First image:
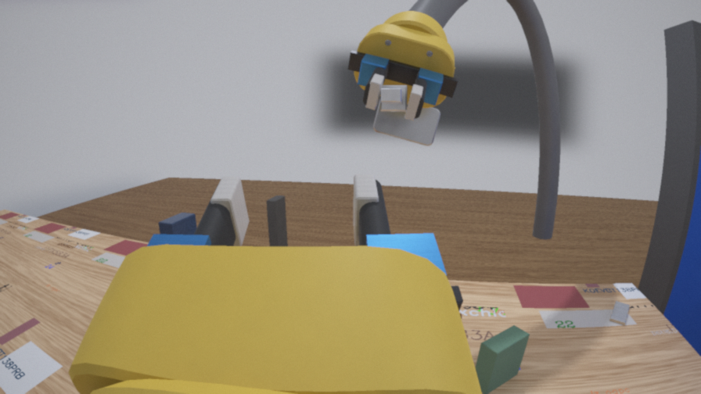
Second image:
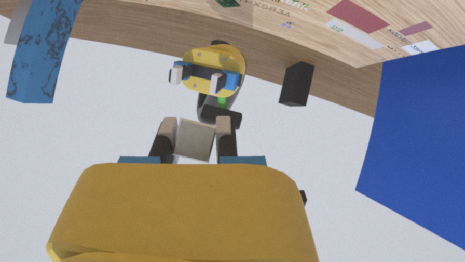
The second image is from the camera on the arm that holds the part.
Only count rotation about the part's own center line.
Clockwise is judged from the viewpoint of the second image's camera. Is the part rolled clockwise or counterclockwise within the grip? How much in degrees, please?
Clockwise, 15 deg
